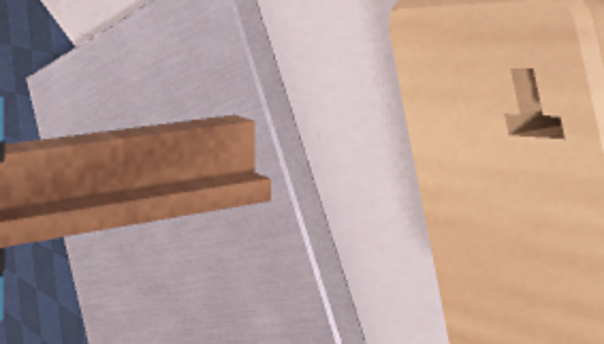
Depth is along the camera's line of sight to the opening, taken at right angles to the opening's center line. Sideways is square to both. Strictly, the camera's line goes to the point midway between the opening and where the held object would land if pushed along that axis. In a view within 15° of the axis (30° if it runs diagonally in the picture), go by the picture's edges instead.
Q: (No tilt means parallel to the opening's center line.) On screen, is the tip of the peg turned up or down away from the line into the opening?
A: down
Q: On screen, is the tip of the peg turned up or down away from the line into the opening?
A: down
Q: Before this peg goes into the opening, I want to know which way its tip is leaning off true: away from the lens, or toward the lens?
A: Away from the lens
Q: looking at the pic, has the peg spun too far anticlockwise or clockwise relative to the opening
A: clockwise
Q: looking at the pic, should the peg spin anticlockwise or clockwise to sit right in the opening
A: anticlockwise
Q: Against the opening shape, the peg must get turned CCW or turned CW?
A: CCW
